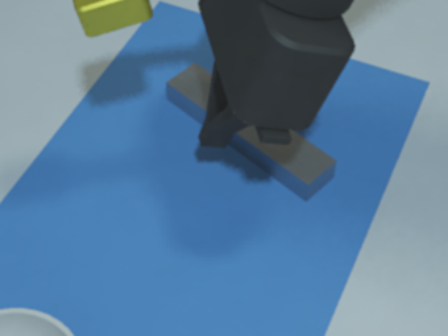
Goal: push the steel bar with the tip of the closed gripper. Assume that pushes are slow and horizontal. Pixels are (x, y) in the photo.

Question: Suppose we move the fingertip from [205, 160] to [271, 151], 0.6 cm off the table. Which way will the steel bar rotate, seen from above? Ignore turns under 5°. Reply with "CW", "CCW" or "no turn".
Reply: CCW
